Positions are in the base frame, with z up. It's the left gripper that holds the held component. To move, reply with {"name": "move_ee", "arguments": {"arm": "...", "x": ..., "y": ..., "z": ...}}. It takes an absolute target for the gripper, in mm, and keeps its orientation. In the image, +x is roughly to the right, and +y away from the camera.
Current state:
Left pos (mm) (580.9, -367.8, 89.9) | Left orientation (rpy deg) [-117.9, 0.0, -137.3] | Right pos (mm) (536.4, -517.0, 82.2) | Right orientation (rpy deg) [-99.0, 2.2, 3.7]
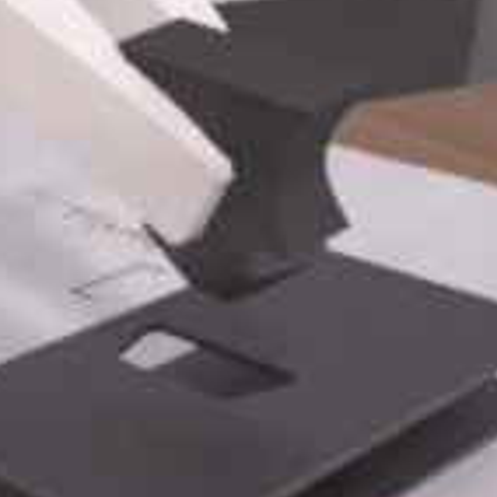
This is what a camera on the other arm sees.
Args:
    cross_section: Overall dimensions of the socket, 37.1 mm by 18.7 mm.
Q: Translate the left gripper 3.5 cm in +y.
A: {"name": "move_ee", "arguments": {"arm": "left", "x": 580.9, "y": -332.8, "z": 89.9}}
